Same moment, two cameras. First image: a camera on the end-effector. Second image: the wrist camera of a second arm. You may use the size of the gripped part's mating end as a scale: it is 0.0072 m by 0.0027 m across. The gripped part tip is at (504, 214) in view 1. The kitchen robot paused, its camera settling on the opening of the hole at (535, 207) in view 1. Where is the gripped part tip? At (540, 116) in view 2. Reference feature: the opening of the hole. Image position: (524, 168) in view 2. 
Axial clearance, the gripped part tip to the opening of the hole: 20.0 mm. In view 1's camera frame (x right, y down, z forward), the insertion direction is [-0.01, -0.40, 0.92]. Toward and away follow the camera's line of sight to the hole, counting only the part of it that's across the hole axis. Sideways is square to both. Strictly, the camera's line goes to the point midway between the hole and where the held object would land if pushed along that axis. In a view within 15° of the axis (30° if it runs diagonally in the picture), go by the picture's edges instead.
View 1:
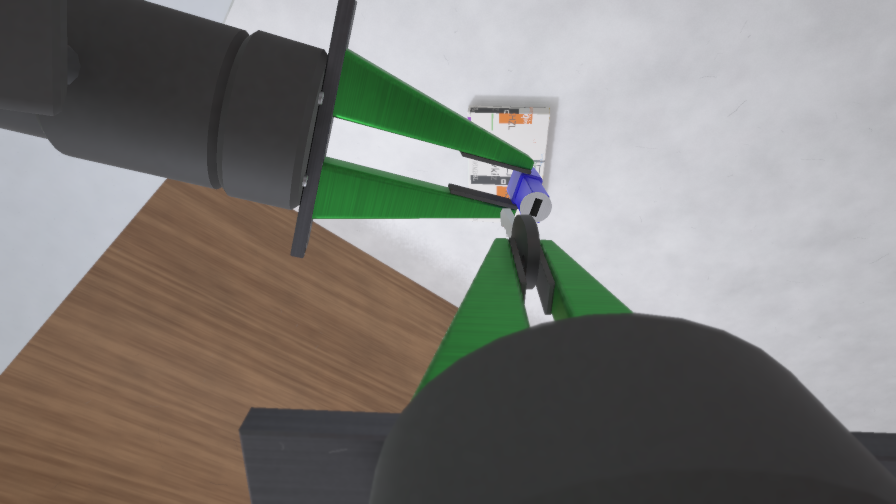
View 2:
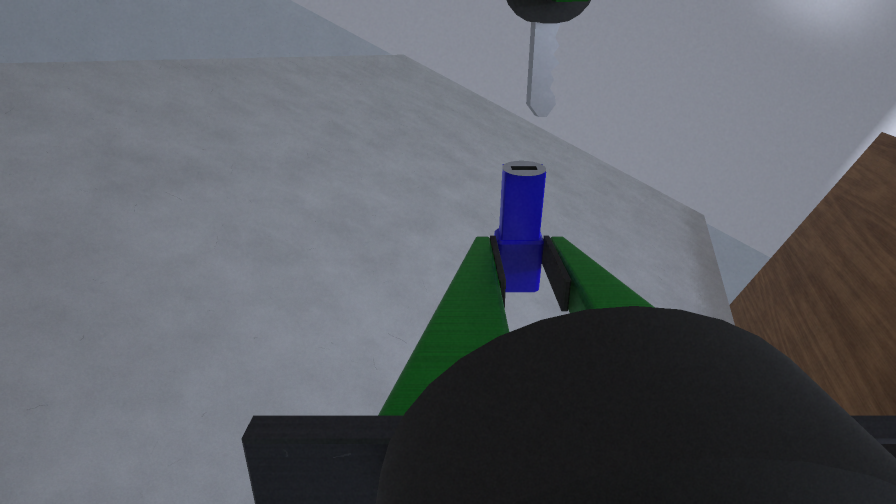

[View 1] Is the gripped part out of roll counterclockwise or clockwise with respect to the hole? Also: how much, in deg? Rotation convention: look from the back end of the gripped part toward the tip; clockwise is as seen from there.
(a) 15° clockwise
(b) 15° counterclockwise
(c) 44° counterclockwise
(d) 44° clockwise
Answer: b
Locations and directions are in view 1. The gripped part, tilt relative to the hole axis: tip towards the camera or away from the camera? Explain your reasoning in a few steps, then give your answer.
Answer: Tip at (504, 214)
30 mm back along its center line: (522, 247)
If it were straight, that would be at (514, 246)
The difference has a component of 4.5 px away from the camera
At about 2.85 px/mm, that's 4.5 / 2.85 = 1.6 mm
Its back end leans asin(1.6 / 30) = 3° that way, so its tip points towards the camera
So: towards
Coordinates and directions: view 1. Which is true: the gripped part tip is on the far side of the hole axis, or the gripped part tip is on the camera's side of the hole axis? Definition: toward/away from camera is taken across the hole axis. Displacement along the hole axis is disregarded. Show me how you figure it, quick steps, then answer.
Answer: View 1: tip at (504, 214), hole at (535, 207)
View 2: tip at (540, 116), hole at (524, 168)
Let g be the gap along the axis, d the offset away from view 1's camera, and s the offset to the right in view 1
s ≈ -12.4 mm
In view 1 it looks -3.2 mm out along the axis: 0.37 g + 0.93 d + 0.07 s = -3.2
In view 2 it looks 13.4 mm out along the axis: 0.94 g + 0.27 d + 0.21 s = 13.4
Solving: g = 20.0 mm, d = -10.5 mm
So: camera's side
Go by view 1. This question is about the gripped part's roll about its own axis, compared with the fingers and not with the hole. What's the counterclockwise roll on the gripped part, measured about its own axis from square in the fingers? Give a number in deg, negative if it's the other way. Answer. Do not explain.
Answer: 0
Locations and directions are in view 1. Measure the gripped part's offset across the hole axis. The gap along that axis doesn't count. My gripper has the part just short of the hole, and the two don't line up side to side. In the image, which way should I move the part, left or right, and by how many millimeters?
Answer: Right, 12.4 mm
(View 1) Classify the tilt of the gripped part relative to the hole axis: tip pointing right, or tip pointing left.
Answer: left
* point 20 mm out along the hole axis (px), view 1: (545, 224)
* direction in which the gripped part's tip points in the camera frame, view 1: [-0.09, -0.42, 0.90]
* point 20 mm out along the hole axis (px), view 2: (529, 101)
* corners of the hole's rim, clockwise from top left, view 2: (510, 166), (536, 166), (537, 170), (511, 170)
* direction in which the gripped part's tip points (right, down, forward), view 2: [0.00, 0.91, 0.42]
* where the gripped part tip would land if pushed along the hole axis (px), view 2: (534, 188)
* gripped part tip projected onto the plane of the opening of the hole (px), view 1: (498, 198)
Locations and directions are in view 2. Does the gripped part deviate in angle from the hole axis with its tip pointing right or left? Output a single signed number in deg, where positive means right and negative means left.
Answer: 1
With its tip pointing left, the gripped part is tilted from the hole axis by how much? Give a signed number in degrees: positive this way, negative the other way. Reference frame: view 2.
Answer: -1
